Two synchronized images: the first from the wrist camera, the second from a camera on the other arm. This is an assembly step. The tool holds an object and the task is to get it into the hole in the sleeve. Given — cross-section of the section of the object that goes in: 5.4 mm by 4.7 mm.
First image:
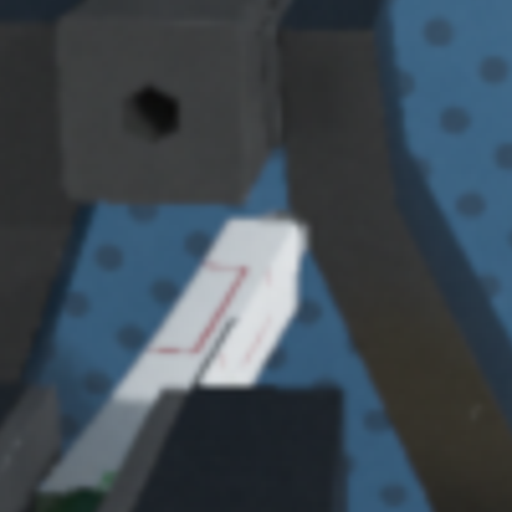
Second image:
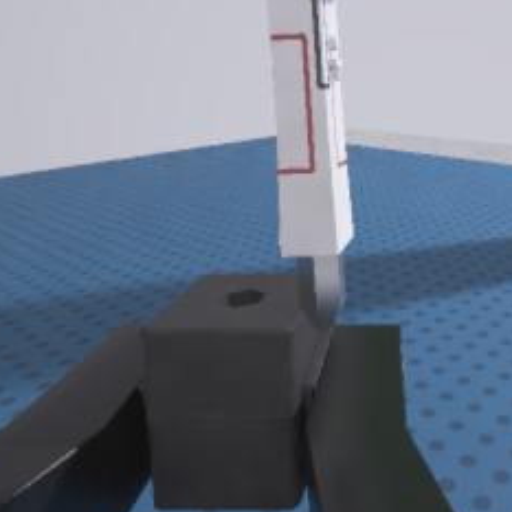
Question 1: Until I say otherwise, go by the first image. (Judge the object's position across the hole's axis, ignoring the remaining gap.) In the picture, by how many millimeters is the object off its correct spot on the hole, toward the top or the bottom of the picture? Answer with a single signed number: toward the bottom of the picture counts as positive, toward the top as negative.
+11.2 mm
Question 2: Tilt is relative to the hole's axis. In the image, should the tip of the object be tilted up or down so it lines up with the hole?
up
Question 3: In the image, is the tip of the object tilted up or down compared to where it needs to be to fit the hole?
down
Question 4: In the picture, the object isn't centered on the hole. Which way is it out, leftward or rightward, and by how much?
Rightward, 13.0 mm
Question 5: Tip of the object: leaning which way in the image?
Right
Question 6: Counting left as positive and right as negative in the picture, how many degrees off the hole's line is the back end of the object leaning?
2.5°
